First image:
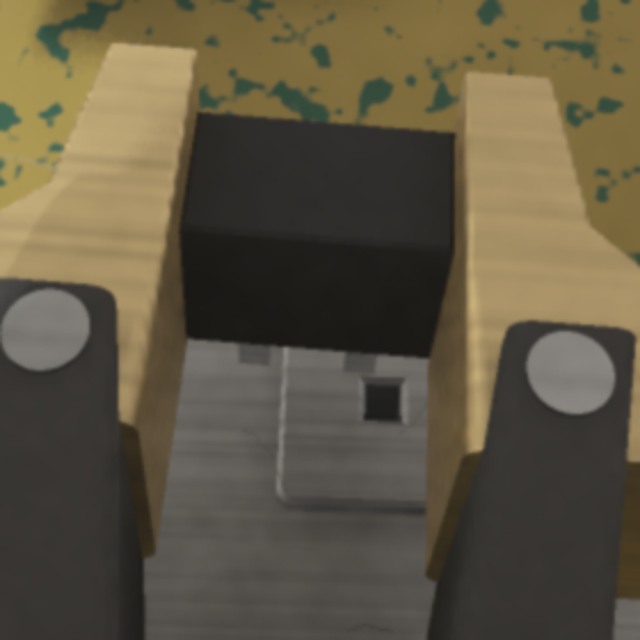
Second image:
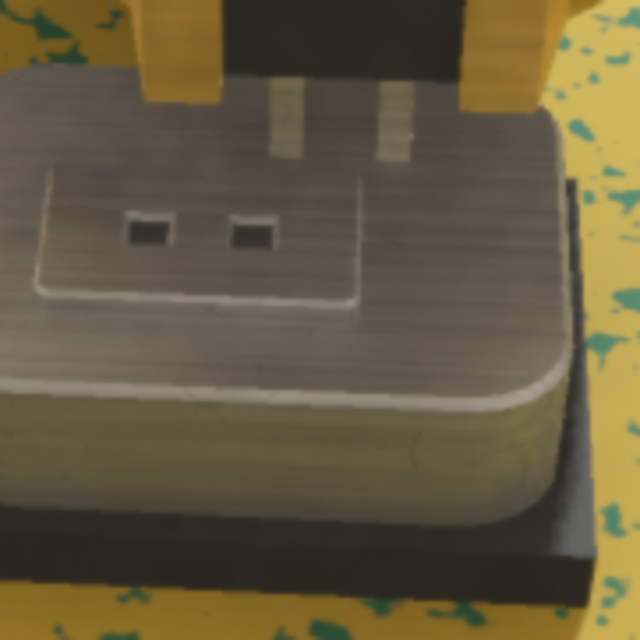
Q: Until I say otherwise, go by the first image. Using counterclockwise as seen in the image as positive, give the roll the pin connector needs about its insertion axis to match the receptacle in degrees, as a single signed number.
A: 2

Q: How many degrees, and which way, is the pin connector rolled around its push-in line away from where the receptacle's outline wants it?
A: 2° clockwise.

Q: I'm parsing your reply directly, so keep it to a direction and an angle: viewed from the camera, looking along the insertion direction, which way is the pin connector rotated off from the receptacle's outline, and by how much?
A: clockwise 2°

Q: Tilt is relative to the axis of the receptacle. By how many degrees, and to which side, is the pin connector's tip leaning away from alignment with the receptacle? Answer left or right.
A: 2 degrees, left

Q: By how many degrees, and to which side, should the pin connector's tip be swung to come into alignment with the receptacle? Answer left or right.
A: 2 degrees, right

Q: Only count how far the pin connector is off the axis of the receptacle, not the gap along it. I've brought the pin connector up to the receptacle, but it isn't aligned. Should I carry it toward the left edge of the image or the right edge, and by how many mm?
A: The right edge, 10.2 mm

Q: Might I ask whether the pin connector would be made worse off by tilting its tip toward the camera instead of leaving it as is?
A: Yes
